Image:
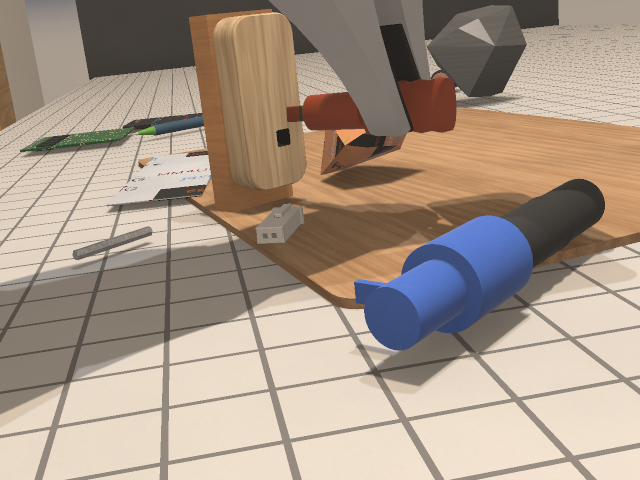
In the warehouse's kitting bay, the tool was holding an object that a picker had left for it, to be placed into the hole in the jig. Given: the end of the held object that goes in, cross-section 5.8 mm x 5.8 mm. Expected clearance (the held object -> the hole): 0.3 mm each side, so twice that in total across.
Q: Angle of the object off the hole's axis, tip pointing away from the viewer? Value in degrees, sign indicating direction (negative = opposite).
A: 2
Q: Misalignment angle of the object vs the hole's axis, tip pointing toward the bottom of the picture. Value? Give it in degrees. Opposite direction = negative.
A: 3
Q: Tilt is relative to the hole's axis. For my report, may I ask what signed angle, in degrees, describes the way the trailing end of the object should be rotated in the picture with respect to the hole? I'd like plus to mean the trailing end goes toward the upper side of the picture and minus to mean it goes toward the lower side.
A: -3°
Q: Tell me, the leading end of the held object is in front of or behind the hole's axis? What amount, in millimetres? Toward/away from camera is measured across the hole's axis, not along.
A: 3.7 mm behind
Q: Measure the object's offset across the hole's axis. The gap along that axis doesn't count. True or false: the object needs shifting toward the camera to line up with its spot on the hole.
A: True
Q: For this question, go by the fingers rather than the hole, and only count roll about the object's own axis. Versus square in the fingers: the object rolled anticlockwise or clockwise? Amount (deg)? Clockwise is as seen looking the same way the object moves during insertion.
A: 27 degrees clockwise
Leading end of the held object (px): (292, 114)
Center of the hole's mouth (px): (283, 137)
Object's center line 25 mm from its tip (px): (335, 111)
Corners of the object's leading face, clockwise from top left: (285, 106), (298, 106), (299, 121), (286, 122)
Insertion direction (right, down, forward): [-0.66, -0.13, 0.74]
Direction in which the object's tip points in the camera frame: [-0.63, -0.08, 0.77]
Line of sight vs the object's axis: 38 degrees
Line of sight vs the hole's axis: 39 degrees
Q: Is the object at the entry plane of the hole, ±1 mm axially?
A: Yes
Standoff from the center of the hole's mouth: 0.3 mm
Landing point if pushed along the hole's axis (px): (292, 114)
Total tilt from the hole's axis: 4 degrees
